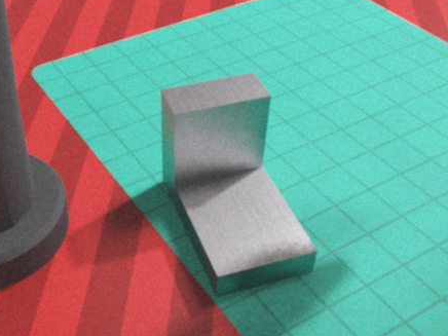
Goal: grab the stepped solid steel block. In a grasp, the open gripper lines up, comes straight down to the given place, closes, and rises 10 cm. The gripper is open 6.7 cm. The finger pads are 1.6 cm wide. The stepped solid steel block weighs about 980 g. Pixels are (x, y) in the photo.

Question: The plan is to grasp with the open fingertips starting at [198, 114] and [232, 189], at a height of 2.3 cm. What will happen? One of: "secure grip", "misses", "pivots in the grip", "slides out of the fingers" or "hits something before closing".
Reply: secure grip
